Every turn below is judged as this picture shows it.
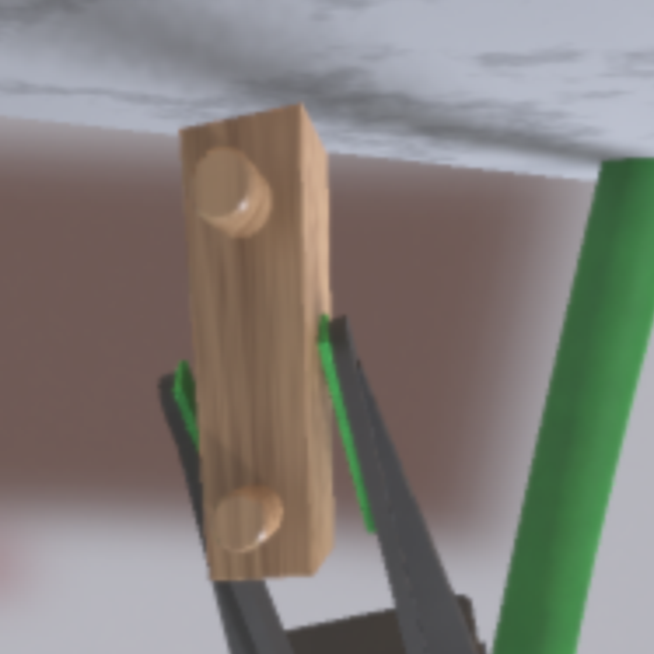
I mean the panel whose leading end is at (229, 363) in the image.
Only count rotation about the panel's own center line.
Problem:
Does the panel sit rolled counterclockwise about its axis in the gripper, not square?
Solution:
No
